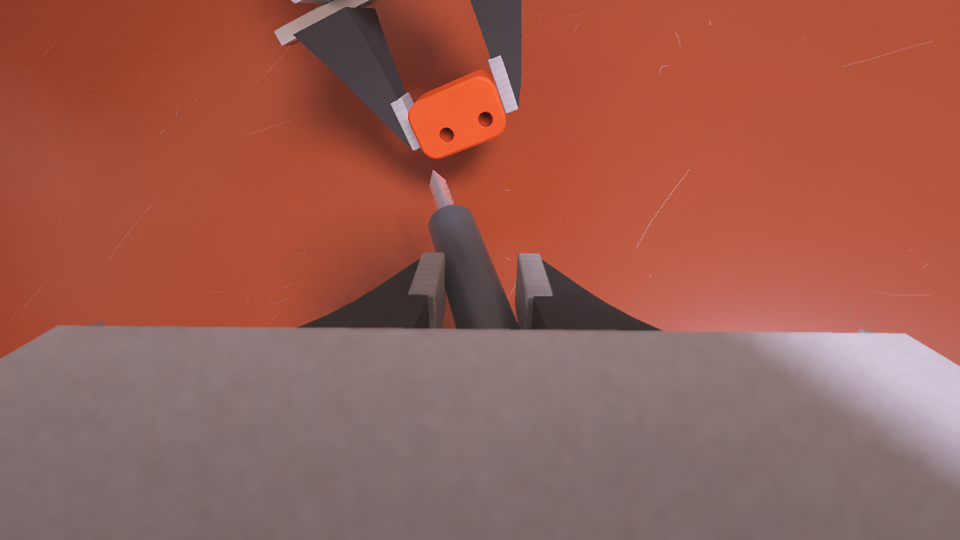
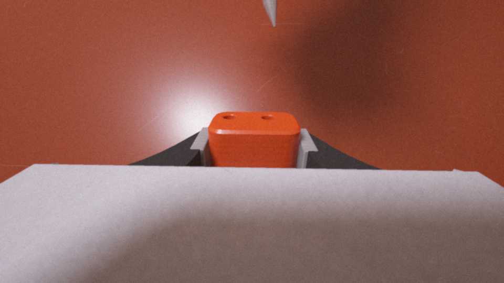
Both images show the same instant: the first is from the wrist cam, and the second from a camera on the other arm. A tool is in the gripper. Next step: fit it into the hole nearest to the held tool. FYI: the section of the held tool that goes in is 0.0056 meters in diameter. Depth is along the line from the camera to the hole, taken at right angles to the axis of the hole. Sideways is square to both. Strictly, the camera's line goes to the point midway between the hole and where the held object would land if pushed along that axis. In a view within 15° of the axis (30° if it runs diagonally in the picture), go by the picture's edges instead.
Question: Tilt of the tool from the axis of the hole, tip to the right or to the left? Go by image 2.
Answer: right
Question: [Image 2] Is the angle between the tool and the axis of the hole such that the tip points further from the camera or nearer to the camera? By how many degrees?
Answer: 17 degrees nearer
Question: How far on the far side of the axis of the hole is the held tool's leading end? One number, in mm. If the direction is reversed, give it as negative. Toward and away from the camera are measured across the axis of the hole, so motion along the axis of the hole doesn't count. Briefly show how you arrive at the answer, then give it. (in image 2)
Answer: Image 2: tip at (274, 26), hole at (268, 117)
Image 1: tip at (433, 171), hole at (446, 135)
Let g be the gap along the axis, d the offset away from image 2's camera, and s the offset to the right in image 2
s ≈ 0.8 mm
In image 2 it looks 34.9 mm out along the axis: 0.94 g + 0.34 d = 34.9
In image 1 it looks 1.4 mm across the axis (right is positive): 0.72 d - 0.69 s = 1.4
Solving: g = 36.1 mm, d = 2.7 mm
Answer: 2.7
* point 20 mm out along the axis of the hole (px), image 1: (439, 149)
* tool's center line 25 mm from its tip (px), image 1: (448, 213)
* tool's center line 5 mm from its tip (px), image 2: (272, 13)
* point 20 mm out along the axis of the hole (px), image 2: (270, 71)
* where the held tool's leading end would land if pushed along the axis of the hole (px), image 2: (270, 115)
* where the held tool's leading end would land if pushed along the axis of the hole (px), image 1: (447, 142)
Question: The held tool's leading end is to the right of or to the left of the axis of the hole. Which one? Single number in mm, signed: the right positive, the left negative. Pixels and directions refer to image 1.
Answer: 1.4
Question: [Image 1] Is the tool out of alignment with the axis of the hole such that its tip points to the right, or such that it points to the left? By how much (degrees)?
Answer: 22 degrees left
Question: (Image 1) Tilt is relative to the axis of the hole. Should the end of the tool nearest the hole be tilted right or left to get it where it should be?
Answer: right
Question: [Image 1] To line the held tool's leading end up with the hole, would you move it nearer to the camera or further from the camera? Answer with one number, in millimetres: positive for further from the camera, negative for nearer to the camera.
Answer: -2.4
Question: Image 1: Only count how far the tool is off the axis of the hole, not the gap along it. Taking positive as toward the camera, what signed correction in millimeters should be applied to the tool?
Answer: +2.4 mm
